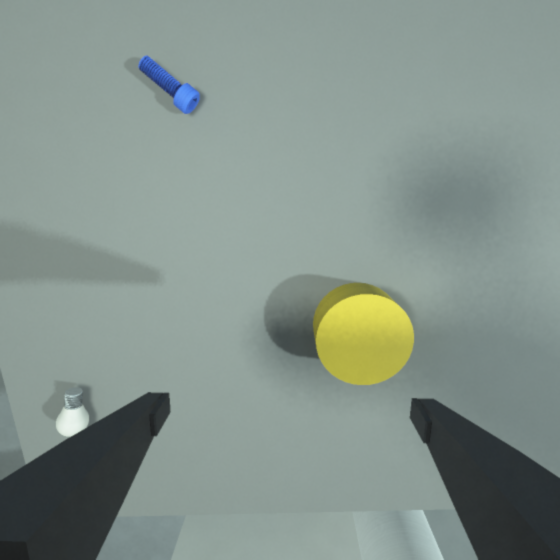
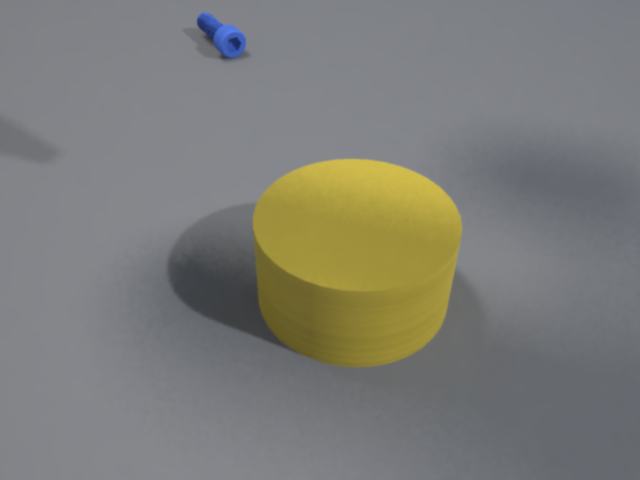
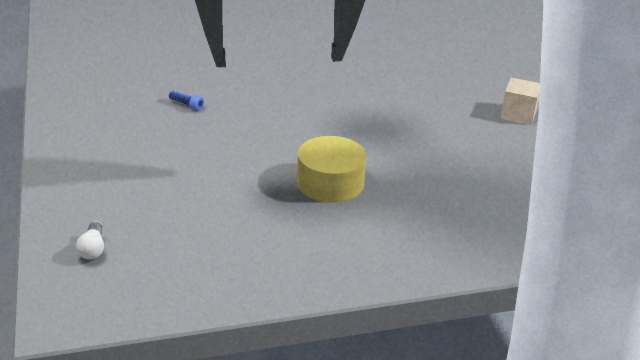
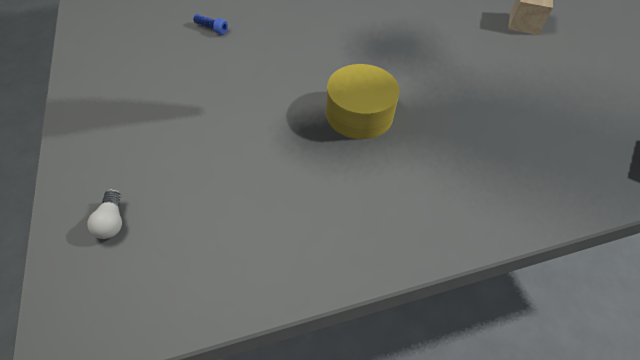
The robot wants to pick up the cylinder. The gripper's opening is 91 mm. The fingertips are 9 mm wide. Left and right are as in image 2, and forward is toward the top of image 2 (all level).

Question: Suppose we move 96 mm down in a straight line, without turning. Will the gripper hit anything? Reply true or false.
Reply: true
